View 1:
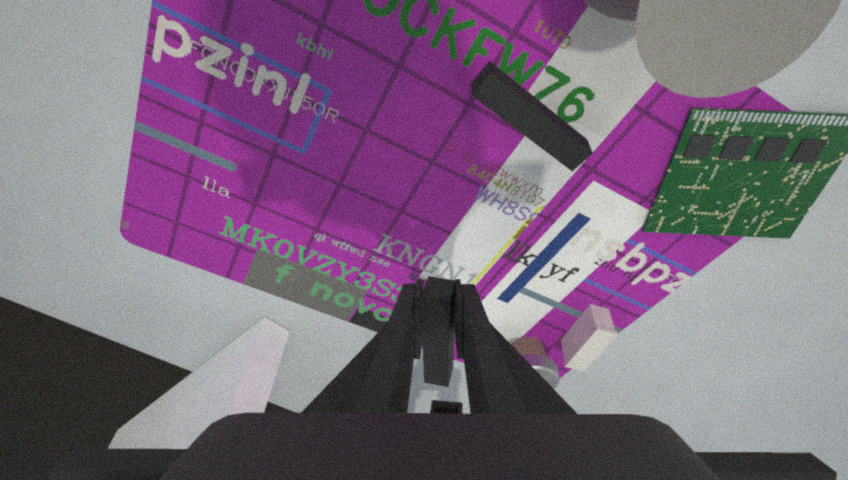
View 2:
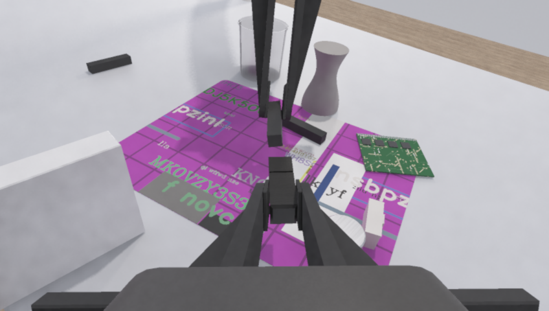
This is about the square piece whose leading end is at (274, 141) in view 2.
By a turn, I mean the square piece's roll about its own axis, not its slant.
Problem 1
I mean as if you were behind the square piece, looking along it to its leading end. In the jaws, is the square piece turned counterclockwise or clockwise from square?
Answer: Clockwise
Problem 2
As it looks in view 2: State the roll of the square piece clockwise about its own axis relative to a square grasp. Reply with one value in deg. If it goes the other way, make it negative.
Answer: -13
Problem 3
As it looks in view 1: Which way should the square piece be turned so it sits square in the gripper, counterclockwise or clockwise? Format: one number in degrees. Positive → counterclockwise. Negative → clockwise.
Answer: 13
